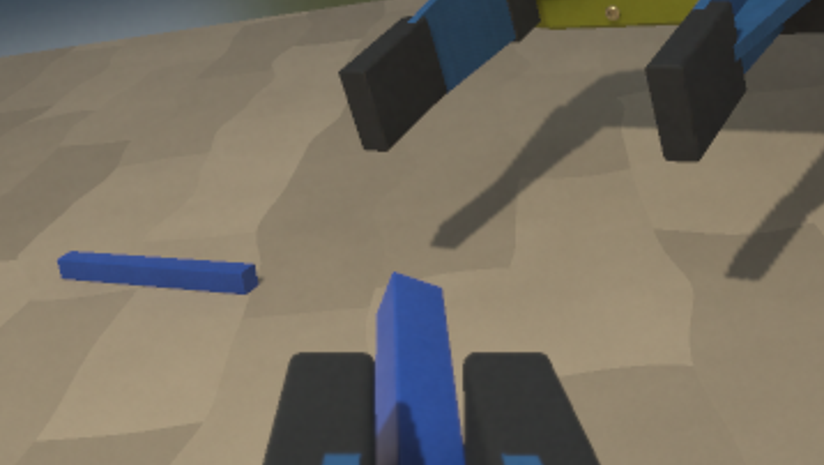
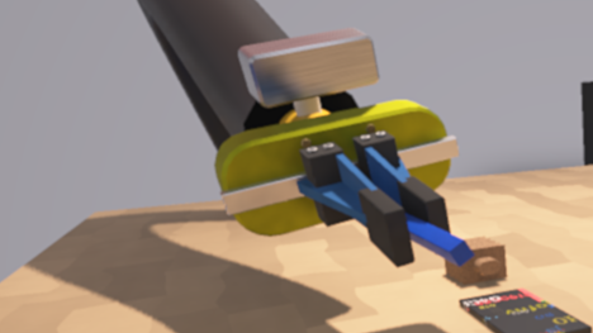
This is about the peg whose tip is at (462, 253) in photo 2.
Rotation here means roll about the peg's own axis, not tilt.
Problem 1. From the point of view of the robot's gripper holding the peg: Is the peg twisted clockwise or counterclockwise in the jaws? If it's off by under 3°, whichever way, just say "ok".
clockwise
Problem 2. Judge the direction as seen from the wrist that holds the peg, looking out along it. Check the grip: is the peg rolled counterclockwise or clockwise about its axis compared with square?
clockwise
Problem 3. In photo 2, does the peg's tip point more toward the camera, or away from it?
toward
